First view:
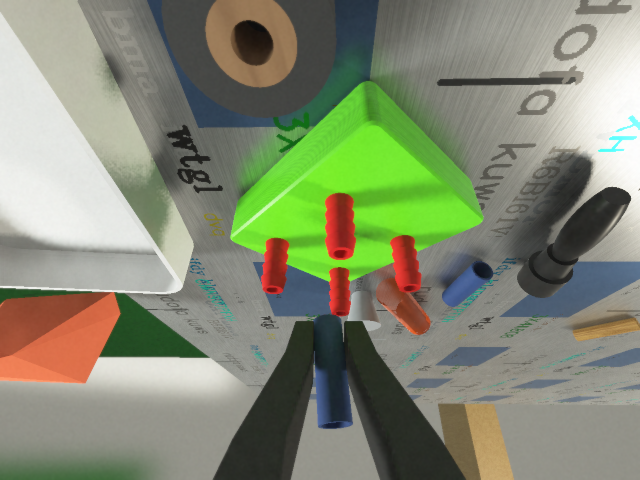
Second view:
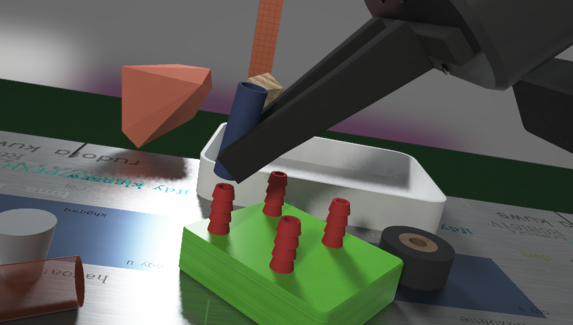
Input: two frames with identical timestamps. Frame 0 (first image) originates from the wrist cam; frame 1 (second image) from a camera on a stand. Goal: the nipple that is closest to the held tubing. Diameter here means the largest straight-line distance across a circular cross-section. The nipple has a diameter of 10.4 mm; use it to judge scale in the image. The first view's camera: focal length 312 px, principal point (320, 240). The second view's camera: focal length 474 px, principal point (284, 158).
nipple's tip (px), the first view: (340, 313)
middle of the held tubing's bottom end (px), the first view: (327, 320)
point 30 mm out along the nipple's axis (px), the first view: (342, 383)
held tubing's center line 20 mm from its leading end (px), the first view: (330, 364)
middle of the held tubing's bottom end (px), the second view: (227, 174)
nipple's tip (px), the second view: (225, 186)
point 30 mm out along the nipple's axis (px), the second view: (234, 121)
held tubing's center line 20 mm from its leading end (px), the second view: (239, 134)
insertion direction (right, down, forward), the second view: [-0.17, 0.94, 0.29]
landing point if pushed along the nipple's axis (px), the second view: (226, 181)
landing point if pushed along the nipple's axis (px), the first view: (327, 313)

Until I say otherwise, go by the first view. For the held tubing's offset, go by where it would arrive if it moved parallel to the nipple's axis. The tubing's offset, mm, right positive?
-6 mm

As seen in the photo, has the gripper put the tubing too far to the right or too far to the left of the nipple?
It has put it too far to the left.

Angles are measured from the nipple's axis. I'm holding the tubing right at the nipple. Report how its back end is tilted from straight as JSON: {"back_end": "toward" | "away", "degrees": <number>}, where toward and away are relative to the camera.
{"back_end": "toward", "degrees": 7}

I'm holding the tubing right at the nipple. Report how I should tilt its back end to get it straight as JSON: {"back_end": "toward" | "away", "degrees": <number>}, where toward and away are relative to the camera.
{"back_end": "away", "degrees": 7}
